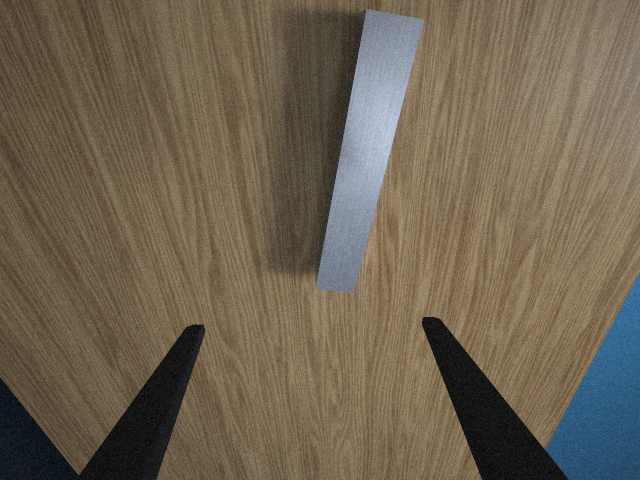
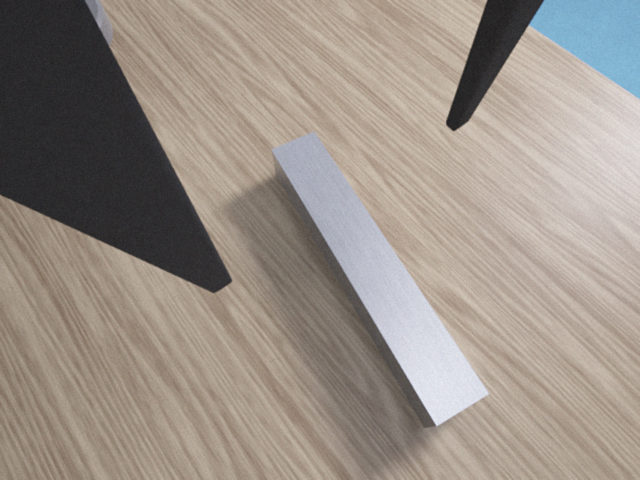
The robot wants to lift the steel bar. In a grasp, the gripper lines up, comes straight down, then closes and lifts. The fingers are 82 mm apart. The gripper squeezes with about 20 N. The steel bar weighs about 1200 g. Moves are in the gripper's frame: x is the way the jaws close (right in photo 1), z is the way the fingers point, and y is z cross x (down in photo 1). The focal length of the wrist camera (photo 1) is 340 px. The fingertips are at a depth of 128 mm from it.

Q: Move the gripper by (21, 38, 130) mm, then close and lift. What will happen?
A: It swings in the fingers, since they grip too far from its center of mass.

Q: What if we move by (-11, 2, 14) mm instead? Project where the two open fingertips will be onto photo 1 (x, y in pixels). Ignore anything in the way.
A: (186, 308) and (384, 302)

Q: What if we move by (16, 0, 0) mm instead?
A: (246, 326) and (462, 319)

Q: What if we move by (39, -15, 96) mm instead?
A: (306, 190) and (443, 187)

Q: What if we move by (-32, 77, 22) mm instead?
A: (182, 402) and (332, 396)

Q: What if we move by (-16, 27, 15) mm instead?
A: (187, 349) and (368, 343)

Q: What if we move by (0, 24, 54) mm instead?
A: (238, 288) and (387, 283)

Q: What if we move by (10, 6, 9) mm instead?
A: (236, 321) and (436, 315)

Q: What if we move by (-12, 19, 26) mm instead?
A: (201, 317) and (375, 311)
